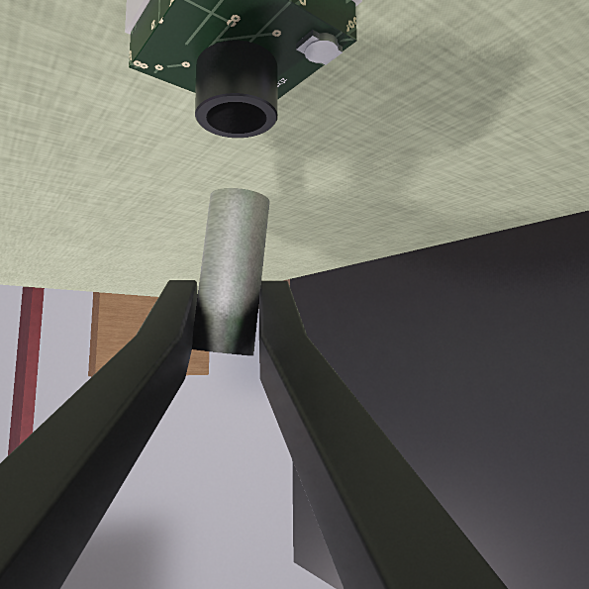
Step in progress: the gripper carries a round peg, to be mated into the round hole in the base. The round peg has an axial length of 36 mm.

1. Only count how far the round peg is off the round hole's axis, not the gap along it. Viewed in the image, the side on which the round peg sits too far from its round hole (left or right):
Right
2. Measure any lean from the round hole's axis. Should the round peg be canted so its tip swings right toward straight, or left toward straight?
Left
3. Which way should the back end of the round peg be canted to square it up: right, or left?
It should be canted right.
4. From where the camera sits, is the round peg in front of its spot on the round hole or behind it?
in front
